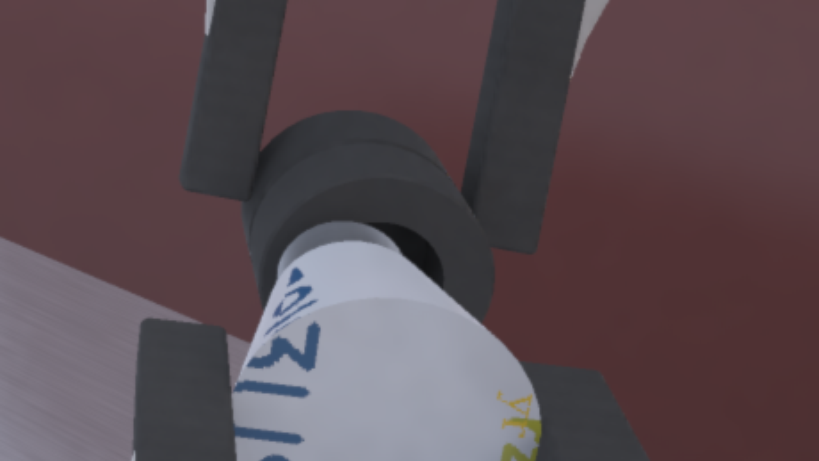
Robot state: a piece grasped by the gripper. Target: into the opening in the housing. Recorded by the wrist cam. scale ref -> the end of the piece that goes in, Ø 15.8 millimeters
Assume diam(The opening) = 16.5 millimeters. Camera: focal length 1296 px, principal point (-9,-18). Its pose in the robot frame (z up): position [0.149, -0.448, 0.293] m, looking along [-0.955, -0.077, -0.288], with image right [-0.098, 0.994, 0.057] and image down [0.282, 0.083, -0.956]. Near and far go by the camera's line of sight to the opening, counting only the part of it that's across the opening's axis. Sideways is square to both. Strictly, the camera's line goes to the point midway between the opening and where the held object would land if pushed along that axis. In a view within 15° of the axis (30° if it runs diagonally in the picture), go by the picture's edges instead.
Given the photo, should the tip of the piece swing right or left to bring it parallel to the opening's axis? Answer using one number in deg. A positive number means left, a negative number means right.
3
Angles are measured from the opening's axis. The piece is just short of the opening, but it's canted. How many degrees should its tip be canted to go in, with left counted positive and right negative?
+3°
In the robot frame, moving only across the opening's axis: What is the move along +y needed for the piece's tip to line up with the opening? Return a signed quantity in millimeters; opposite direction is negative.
4.6
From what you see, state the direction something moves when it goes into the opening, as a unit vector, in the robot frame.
[-1.00, -0.01, -0.02]
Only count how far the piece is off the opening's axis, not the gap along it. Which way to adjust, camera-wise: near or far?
Far.
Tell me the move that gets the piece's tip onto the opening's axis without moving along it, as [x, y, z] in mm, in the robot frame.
[0.0, 4.6, -0.9]
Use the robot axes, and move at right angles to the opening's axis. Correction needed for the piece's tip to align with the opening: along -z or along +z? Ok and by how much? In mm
-z, 0.9 mm
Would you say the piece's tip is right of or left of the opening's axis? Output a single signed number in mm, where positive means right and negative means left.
-3.7
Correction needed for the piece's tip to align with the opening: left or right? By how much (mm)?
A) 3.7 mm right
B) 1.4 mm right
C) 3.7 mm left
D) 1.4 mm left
A
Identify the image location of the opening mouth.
(376,282)
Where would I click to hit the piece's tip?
(341,275)
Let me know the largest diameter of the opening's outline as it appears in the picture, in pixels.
134 px
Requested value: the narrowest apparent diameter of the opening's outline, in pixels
118 px
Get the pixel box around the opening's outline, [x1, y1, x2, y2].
[309, 222, 443, 340]
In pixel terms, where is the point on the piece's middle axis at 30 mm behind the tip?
(378,421)
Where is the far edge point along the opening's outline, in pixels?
(397,337)
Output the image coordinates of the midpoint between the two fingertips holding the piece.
(363,370)
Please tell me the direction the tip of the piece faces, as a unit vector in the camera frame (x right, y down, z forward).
[0.13, -0.28, 0.95]
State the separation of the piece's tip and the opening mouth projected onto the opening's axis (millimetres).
0.8 mm
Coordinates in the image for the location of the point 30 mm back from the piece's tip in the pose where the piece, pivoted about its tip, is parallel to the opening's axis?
(392,416)
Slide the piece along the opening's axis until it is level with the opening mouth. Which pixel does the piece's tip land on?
(339,272)
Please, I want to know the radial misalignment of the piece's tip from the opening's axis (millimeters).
4.7 mm
